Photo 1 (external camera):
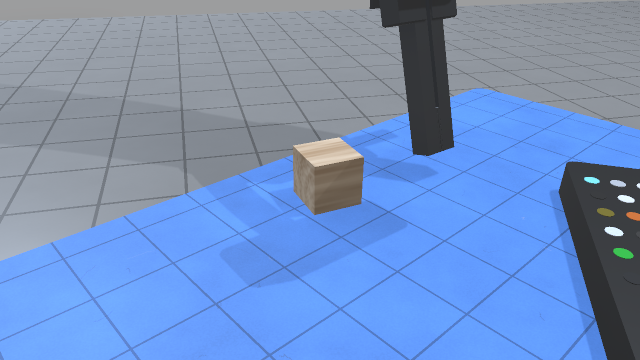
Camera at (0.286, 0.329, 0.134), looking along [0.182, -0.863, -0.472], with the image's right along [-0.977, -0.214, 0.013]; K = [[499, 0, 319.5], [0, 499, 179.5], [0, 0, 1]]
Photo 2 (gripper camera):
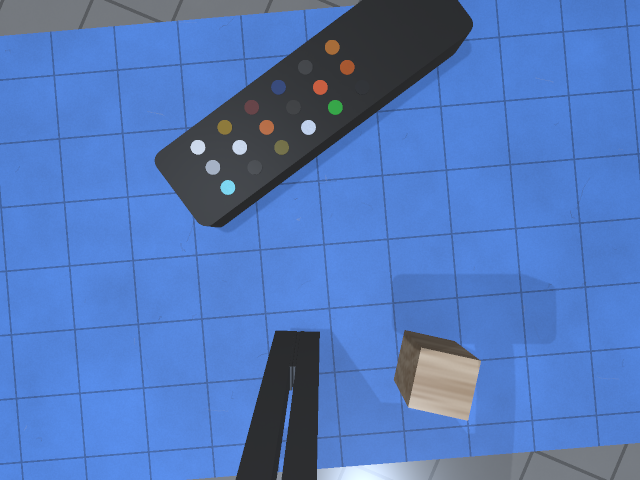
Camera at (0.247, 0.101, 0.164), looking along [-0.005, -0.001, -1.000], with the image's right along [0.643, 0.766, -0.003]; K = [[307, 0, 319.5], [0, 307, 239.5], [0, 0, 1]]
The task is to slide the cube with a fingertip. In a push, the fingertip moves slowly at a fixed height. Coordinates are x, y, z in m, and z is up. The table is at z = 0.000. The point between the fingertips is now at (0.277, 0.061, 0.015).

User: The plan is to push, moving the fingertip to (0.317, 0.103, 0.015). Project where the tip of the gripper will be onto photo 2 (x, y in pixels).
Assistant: (417, 348)

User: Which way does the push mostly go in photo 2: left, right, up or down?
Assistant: right

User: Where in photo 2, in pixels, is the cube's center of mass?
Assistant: (433, 371)

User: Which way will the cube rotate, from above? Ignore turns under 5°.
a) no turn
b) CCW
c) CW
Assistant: c

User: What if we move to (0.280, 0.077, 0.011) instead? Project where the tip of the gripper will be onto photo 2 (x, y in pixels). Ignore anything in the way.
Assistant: (327, 323)

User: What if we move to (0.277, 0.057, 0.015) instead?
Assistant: (291, 347)

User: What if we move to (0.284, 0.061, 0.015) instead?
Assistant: (306, 353)
